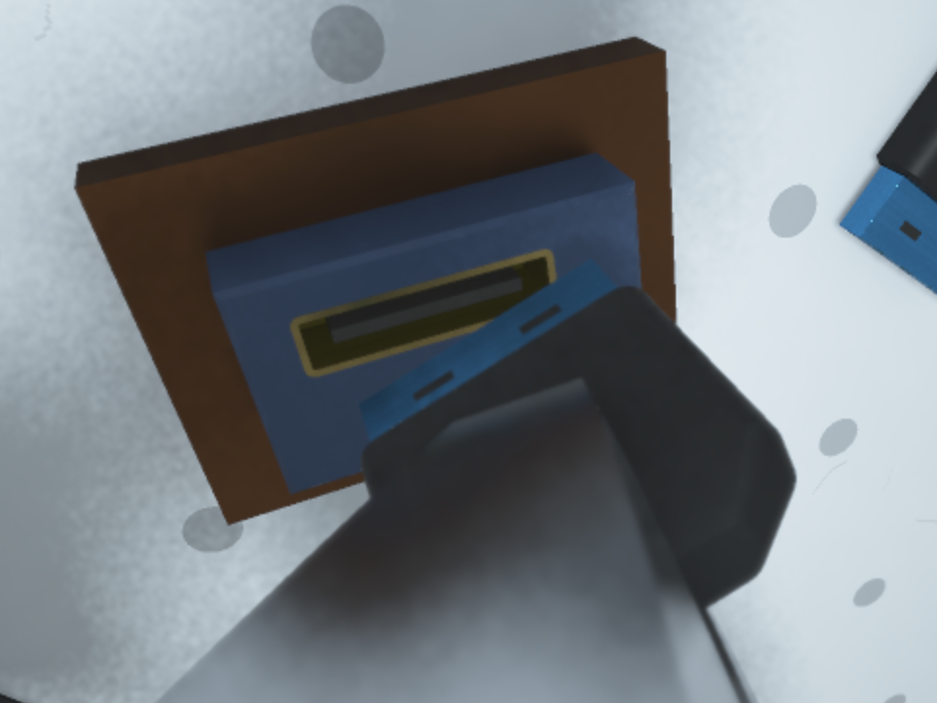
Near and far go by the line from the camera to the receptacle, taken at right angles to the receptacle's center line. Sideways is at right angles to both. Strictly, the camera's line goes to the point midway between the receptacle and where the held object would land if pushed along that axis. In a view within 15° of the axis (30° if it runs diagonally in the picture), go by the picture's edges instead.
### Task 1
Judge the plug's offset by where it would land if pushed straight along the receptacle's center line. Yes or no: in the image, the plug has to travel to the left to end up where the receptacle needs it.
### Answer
Yes

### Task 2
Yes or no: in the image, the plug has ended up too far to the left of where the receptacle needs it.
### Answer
No

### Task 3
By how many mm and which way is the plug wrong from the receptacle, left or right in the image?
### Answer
3.1 mm right

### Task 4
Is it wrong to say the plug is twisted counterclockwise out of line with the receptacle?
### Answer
No

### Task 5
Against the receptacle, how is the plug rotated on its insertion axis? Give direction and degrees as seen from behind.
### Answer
Anticlockwise 19°

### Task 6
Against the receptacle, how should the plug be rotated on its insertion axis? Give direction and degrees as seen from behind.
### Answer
Clockwise 19°

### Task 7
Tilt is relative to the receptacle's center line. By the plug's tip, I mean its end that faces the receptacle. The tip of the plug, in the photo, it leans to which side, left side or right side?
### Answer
right
